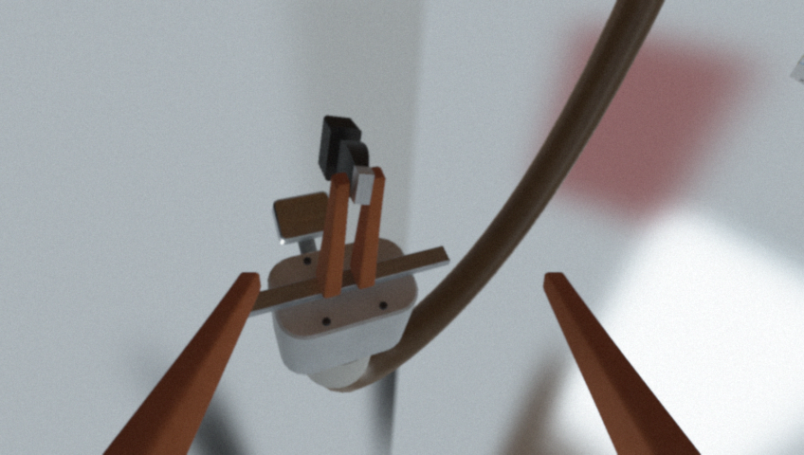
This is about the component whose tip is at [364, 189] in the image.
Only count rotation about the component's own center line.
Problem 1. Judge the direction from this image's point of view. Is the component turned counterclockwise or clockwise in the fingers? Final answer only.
clockwise
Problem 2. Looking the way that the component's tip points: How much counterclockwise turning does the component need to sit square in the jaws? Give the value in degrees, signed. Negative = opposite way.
-13
